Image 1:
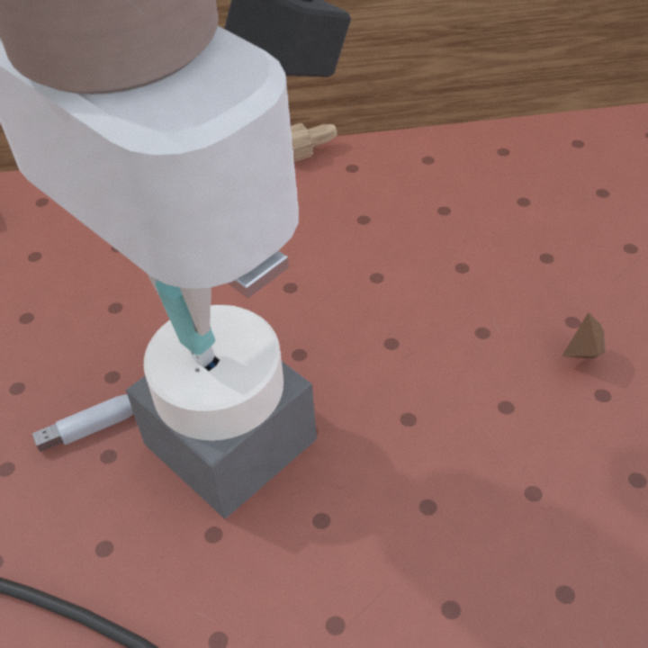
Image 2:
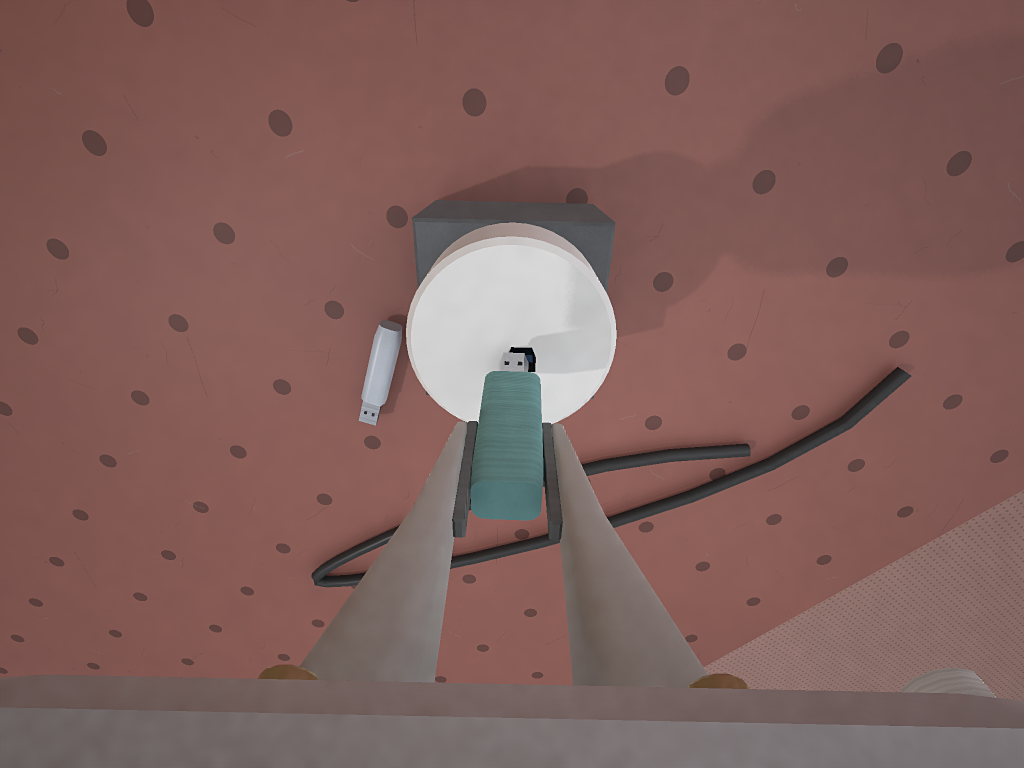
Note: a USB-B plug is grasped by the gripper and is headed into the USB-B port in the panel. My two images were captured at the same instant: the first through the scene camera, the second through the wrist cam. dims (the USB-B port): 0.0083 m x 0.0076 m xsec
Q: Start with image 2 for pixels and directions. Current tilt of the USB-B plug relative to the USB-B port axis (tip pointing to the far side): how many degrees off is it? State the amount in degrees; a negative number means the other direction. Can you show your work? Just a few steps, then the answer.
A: Tip at (513, 363)
30 mm back along its center line: (509, 434)
If it were straight, that would be at (513, 422)
The difference has a component of 12.5 px to the far side
At about 3.75 px/mm, that's 12.5 / 3.75 = 3.3 mm
Its tail end leans asin(3.3 / 30) = 6° that way, so its tip points to the near side
=> -6
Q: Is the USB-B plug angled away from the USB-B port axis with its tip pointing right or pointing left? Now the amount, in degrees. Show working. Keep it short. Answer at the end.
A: Tip at (513, 363)
30 mm back along its center line: (509, 434)
If it were straight, that would be at (513, 422)
The difference has a component of 3.5 px left
At about 4.49 px/mm, that's 3.5 / 4.49 = 0.8 mm
Its tail end leans asin(0.8 / 30) = 2° that way, so its tip points right
=> 2° right
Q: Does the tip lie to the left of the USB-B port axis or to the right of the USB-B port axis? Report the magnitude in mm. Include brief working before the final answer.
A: Tip at (513, 363), USB-B port at (521, 359)
Gap along the axis ≈ 1.5 mm
Pushed straight in, it lands at (513, 361)
Its miss has a component of 7.4 px left
Scale that way ≈ 3.55 px/mm
Offset = 7.4 / 3.55 = 2.1 mm
=> 2.1 mm left
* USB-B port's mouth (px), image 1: (209, 361)
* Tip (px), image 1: (204, 357)
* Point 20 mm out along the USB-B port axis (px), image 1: (202, 331)
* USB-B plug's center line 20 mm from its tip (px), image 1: (192, 329)
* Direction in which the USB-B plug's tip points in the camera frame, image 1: [0.13, 0.60, 0.79]
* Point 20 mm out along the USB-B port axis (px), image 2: (522, 395)
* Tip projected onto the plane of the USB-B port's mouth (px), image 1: (205, 359)
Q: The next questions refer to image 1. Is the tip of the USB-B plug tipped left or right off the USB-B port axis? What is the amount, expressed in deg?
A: 6° right
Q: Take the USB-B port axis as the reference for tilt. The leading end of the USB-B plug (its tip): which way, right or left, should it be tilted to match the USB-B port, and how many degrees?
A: Left, 6°
